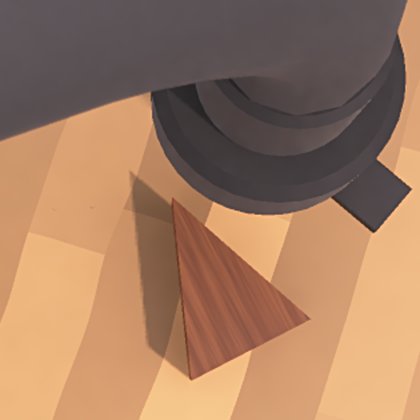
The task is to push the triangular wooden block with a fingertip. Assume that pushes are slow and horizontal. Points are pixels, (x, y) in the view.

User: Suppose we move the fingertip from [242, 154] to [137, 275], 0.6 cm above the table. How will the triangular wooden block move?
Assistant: It slides, and turns counterclockwise by about 45° (seen from above).
